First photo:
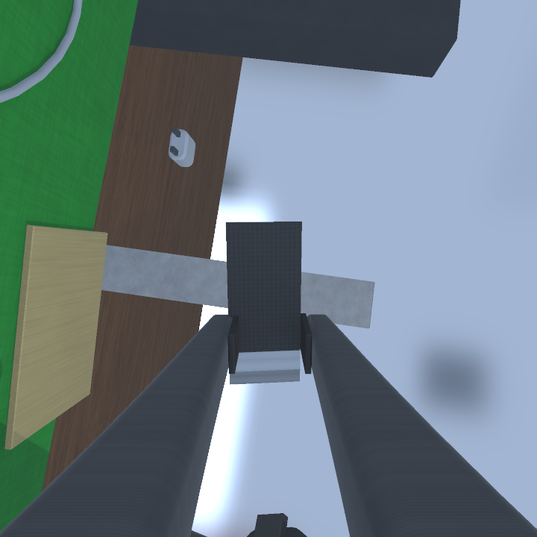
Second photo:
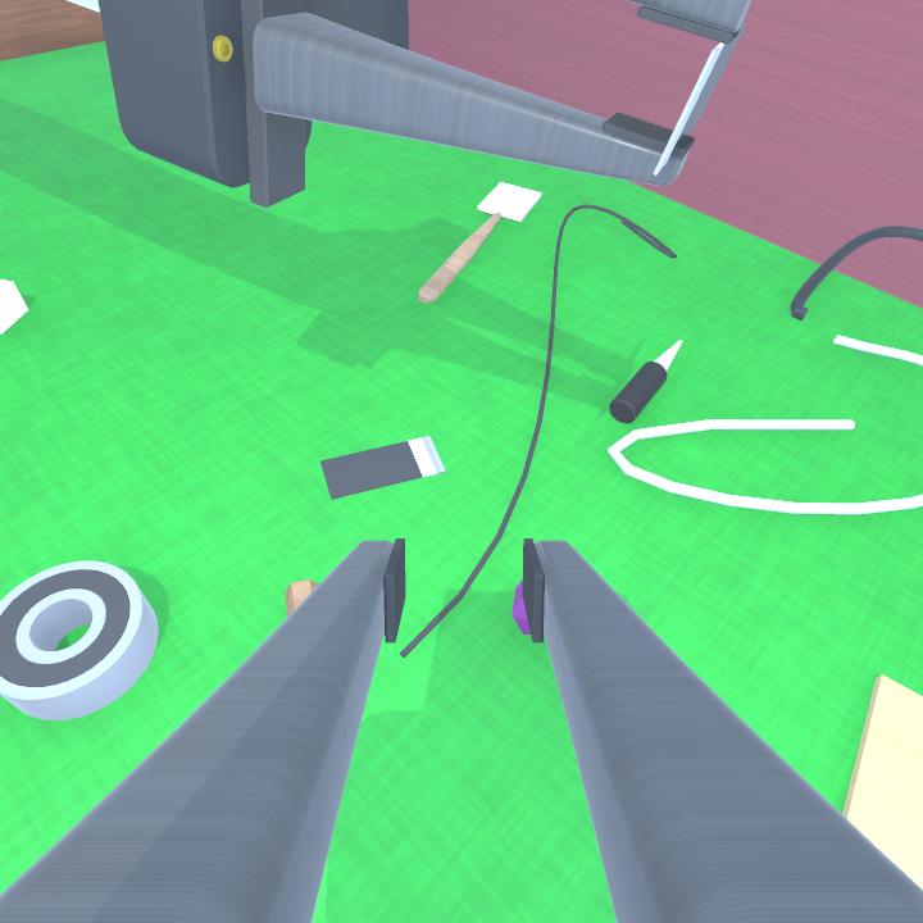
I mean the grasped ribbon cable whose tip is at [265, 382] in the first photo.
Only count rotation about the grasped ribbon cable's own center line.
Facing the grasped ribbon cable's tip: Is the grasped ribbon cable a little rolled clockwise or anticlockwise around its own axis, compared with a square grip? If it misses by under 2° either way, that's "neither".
clockwise
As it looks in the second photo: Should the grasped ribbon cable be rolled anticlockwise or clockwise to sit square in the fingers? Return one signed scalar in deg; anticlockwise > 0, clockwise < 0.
5
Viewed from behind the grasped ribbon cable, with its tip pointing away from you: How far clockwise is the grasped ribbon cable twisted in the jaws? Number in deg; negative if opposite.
-5
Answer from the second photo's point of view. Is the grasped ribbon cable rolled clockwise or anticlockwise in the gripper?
clockwise
